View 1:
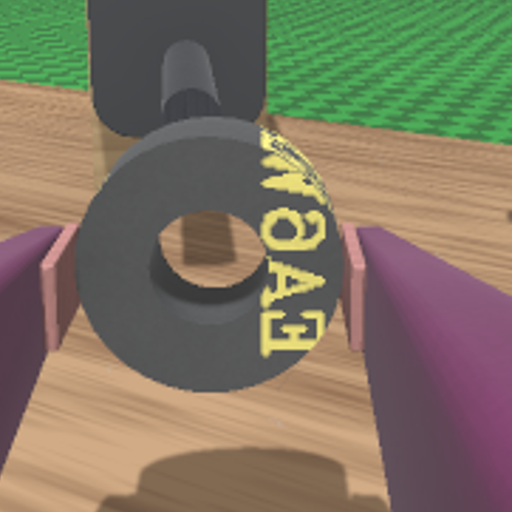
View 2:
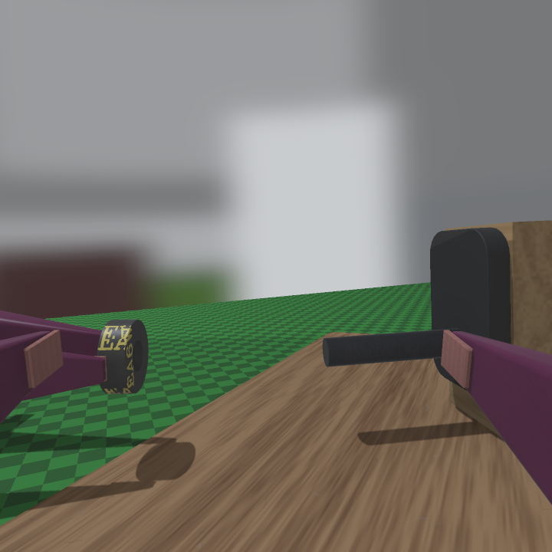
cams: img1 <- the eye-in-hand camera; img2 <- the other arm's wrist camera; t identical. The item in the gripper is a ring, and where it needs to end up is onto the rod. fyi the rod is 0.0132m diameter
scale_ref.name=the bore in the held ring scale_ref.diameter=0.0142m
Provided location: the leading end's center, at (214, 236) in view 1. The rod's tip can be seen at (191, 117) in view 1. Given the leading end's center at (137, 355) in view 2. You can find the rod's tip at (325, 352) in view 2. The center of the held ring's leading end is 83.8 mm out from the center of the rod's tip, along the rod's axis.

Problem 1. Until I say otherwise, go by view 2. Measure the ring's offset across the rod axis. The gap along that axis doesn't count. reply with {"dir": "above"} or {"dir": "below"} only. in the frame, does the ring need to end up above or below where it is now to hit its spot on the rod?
{"dir": "below"}

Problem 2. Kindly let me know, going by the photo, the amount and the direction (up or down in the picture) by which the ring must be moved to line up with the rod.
Down, 4.7 mm

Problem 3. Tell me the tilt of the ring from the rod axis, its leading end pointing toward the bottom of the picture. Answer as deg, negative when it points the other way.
3

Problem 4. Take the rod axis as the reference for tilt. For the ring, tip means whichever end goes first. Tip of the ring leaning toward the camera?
Yes

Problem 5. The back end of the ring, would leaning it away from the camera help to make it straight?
No

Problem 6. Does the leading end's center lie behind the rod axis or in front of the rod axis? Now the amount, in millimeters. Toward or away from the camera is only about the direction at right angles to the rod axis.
2.4 mm in front

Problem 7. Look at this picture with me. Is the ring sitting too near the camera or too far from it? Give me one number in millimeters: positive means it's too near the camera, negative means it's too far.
+2.4 mm
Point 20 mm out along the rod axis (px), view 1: (193, 142)
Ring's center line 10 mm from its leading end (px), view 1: (209, 264)
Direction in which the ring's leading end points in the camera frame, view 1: [0.00, -0.19, 0.98]
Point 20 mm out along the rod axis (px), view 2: (282, 355)
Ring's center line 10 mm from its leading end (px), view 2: (114, 356)
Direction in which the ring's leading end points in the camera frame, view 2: [1.00, -0.01, 0.01]
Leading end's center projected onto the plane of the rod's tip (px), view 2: (325, 342)
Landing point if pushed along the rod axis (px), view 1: (196, 95)
